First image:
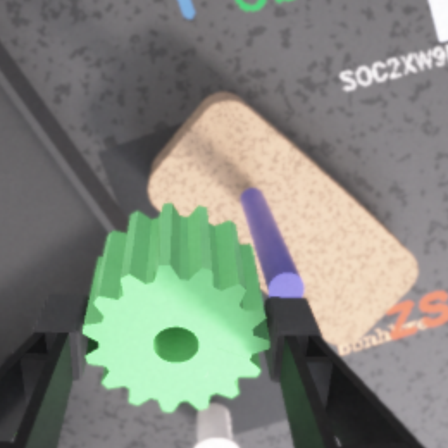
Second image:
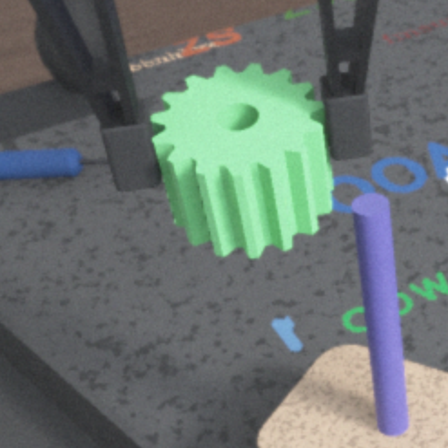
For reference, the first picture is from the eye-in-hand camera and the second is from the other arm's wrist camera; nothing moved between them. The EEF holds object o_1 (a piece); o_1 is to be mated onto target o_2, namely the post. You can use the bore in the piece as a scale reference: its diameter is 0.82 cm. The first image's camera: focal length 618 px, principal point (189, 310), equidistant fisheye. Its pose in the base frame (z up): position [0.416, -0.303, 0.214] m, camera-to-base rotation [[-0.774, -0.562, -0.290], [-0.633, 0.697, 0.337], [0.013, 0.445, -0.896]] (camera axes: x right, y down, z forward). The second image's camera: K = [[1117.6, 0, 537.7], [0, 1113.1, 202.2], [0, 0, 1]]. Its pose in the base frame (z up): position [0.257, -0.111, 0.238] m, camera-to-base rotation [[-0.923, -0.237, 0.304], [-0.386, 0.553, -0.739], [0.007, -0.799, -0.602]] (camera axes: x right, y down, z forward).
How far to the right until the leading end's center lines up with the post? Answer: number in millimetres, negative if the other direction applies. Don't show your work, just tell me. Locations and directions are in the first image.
22
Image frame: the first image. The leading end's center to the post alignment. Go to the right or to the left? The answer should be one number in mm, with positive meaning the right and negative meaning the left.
22
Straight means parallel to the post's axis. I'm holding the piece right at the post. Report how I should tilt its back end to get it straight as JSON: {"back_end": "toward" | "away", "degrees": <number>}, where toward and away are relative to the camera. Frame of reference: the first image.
{"back_end": "toward", "degrees": 9}
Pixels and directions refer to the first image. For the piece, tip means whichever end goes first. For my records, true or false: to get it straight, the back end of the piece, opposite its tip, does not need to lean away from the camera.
True
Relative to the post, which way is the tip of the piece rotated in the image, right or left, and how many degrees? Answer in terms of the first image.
Right, 2 degrees
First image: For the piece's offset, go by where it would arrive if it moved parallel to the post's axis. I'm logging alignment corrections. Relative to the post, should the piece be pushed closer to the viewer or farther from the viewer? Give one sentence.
It should be pushed farther from the viewer.
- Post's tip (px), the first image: (286, 289)
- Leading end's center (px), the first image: (177, 274)
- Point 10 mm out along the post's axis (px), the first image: (294, 310)
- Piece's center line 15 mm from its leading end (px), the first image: (176, 317)
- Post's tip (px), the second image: (370, 204)
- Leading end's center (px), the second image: (254, 199)
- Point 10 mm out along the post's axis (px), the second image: (366, 166)
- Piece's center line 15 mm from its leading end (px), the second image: (244, 147)
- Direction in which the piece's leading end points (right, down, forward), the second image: [-0.05, 0.70, 0.72]
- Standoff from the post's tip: 3 mm
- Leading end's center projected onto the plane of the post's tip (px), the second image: (255, 209)
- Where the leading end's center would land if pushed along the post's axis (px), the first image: (177, 269)
